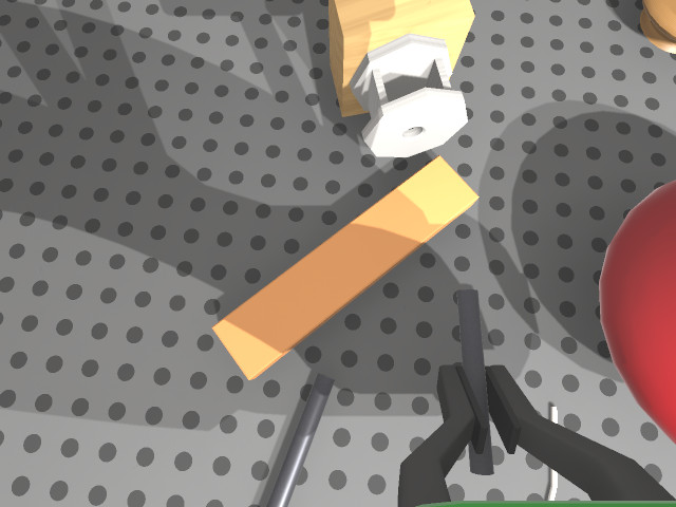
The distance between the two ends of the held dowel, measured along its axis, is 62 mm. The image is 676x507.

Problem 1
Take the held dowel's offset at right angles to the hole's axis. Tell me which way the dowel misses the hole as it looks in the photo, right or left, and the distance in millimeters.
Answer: Right, 3 millimeters
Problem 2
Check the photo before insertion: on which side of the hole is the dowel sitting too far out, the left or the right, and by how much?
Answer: The right, 3 mm
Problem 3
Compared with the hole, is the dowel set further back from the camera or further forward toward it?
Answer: Further back
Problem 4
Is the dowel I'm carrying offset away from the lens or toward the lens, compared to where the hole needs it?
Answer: It's offset away from the lens.
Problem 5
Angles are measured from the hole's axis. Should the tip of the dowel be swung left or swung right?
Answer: It should be swung left.
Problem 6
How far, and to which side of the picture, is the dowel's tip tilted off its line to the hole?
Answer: 11° to the right
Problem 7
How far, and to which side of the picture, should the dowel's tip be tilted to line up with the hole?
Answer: 11° to the left
